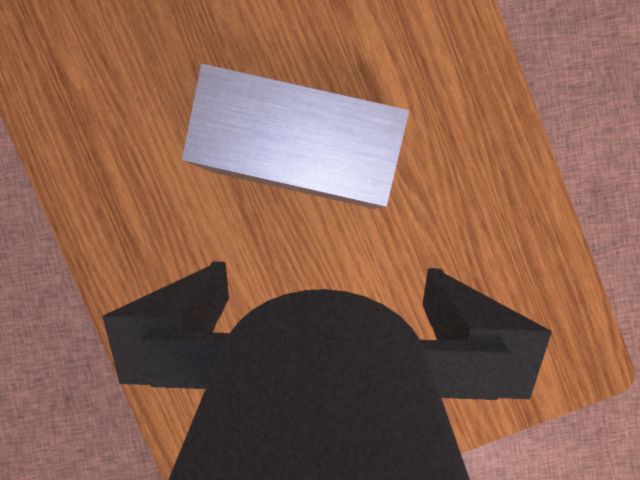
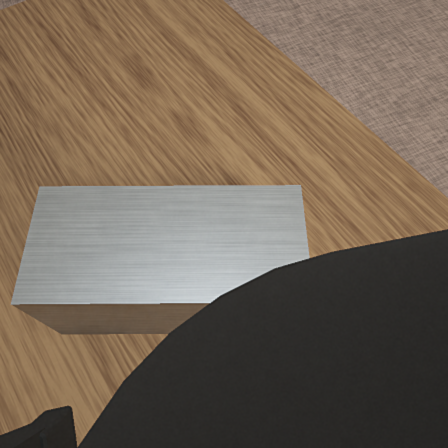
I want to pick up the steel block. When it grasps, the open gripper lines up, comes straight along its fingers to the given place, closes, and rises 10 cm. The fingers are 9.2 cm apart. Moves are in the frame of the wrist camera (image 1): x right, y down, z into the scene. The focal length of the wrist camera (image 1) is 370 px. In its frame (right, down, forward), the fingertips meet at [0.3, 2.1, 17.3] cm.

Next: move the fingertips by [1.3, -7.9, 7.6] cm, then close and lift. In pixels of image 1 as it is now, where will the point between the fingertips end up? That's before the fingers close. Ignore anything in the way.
[344, 152]

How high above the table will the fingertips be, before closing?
5.9 cm

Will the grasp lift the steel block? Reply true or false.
false
